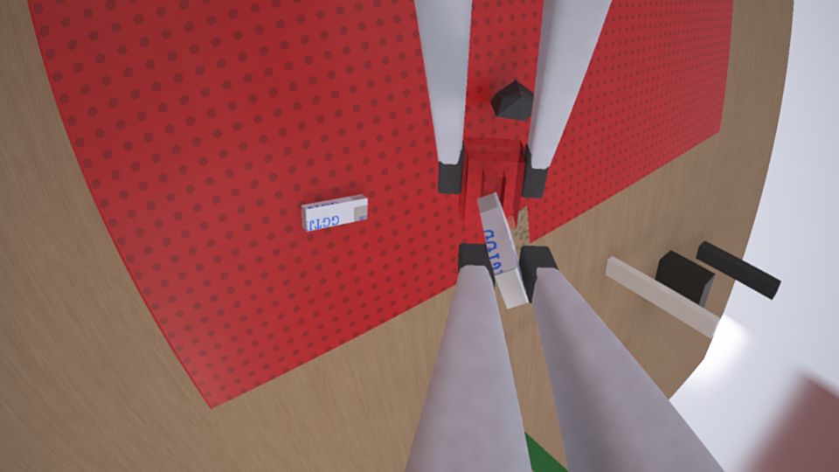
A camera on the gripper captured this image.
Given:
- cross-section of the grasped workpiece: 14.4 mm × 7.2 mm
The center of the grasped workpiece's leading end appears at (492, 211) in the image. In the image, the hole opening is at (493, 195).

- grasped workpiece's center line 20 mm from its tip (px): (501, 244)
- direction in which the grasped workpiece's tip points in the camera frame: [0.00, -0.57, 0.82]
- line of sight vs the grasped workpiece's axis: 33°
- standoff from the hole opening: 12.6 mm
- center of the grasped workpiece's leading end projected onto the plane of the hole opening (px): (489, 196)
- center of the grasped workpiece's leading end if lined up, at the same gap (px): (497, 211)
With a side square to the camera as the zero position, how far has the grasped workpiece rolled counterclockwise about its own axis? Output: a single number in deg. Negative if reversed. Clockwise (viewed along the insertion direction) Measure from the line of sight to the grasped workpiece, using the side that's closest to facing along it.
6
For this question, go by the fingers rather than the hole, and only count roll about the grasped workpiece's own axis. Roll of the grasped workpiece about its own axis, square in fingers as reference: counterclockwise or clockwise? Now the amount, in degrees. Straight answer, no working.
24° counterclockwise
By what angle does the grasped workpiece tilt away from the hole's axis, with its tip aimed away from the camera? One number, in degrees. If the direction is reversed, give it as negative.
-5
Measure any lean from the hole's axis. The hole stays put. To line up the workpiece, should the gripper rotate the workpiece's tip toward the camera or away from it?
Rotate the tip 5° away from the camera.
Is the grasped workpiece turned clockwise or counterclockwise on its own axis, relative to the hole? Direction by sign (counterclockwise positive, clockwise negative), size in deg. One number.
24
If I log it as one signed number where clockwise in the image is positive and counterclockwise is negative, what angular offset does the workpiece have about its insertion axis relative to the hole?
-24°
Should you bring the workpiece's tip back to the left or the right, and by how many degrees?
The right, 2°
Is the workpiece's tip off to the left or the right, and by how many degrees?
The left, 2°
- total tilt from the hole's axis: 5°
